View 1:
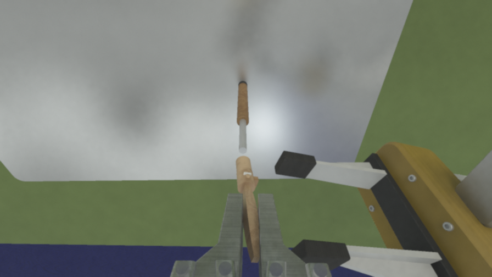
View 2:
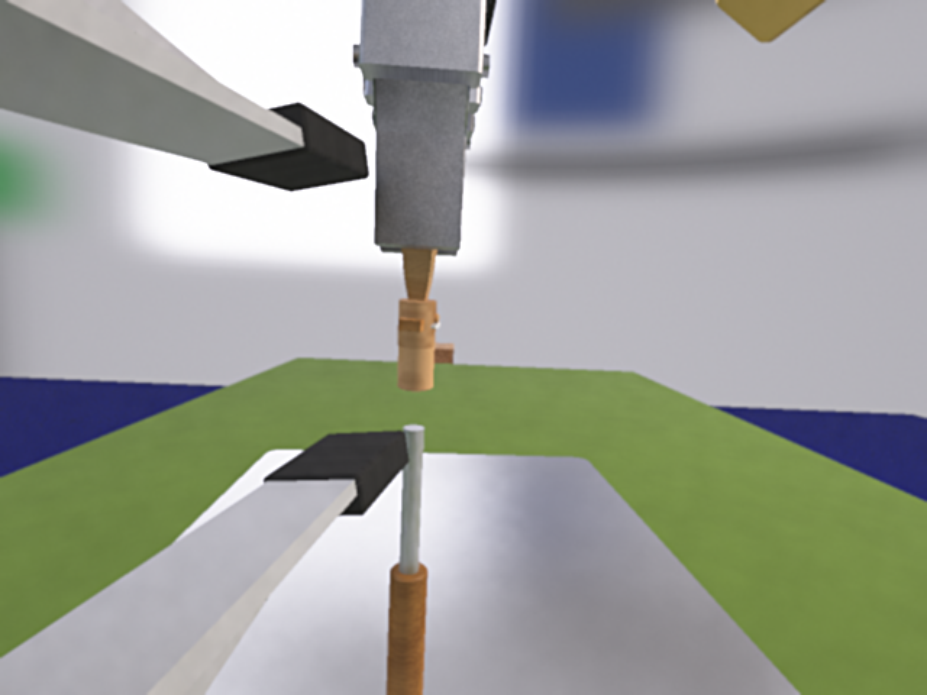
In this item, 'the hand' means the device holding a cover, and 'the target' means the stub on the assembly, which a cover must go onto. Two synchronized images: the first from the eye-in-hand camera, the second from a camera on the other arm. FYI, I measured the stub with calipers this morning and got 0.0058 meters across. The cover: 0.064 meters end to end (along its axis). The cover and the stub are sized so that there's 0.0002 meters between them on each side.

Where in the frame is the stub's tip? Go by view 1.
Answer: (242, 150)
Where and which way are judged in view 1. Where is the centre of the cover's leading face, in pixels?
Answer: (242, 161)
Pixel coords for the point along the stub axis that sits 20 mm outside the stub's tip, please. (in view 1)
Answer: (242, 169)
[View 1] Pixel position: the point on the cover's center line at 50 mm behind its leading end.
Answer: (251, 229)
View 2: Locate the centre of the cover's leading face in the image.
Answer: (415, 386)
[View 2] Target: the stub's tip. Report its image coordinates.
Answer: (413, 427)
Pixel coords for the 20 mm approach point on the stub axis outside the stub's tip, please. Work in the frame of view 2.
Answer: (416, 357)
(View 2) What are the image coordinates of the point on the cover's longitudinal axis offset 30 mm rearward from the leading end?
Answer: (418, 278)
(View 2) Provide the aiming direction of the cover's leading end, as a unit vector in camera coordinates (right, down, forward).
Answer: [-0.05, 0.98, 0.19]
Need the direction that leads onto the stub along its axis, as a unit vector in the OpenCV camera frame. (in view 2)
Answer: [-0.04, 0.99, 0.11]
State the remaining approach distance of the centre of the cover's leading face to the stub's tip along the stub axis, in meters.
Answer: 0.012 m
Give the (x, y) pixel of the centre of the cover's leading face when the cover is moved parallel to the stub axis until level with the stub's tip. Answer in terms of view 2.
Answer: (413, 427)
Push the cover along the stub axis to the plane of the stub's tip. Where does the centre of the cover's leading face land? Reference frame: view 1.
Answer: (242, 150)
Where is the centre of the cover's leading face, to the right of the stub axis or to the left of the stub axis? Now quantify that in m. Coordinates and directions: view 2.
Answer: 0.000 m
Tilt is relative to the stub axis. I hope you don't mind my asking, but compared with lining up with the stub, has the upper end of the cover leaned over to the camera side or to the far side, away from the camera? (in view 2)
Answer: Camera side
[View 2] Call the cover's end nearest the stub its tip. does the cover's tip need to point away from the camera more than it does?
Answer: no
